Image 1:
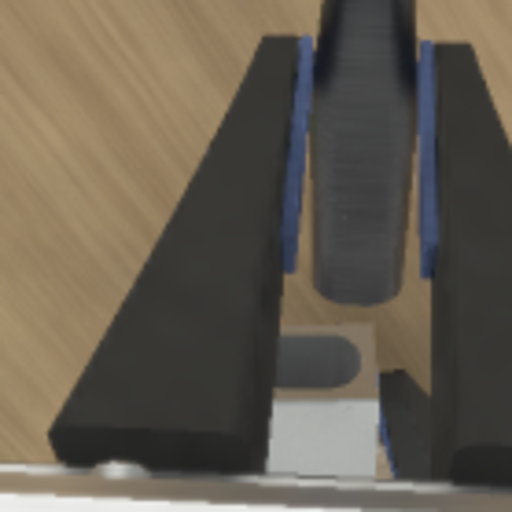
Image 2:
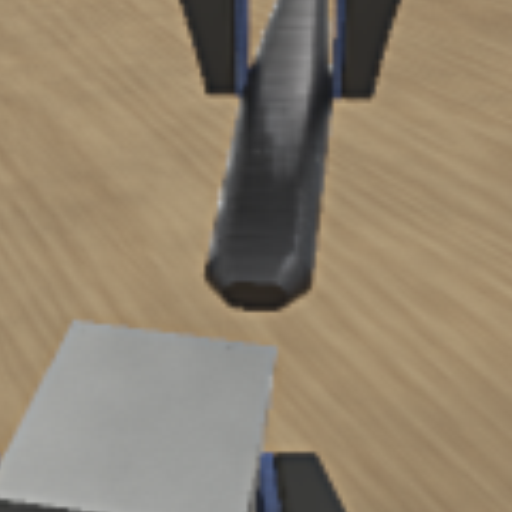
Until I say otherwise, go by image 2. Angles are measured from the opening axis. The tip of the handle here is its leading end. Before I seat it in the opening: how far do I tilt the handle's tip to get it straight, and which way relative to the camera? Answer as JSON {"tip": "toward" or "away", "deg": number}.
{"tip": "toward", "deg": 15}
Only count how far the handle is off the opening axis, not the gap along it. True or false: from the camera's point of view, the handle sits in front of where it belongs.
True
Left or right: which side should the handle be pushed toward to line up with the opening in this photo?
left
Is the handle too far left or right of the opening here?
right
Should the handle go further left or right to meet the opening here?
left
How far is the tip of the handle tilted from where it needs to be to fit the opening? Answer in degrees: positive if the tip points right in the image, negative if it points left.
+4°
